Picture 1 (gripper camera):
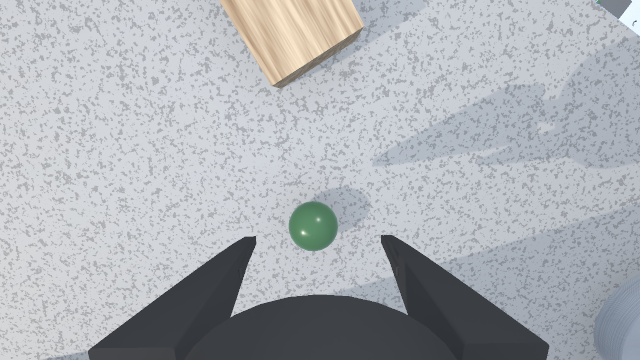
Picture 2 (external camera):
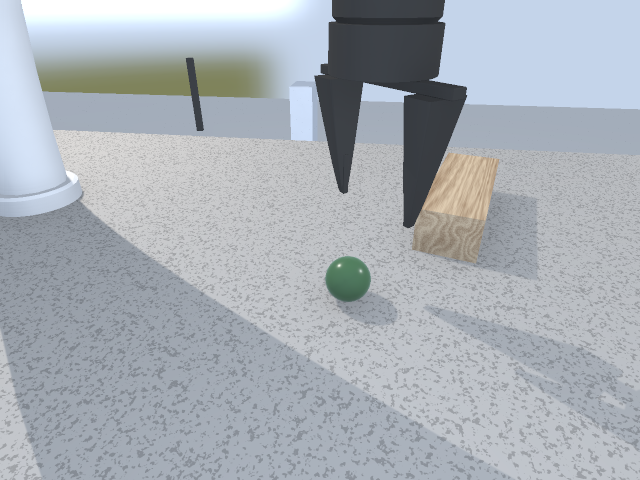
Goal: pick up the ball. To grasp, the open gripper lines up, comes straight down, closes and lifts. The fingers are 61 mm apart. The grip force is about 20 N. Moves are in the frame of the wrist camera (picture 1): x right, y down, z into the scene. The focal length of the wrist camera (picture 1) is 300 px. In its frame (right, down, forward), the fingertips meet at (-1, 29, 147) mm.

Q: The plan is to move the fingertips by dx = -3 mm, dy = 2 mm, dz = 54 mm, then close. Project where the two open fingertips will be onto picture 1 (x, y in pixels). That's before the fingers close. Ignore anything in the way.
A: (268, 226) and (359, 225)

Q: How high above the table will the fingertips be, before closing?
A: 19 mm

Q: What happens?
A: It's held firmly, and lifts cleanly.
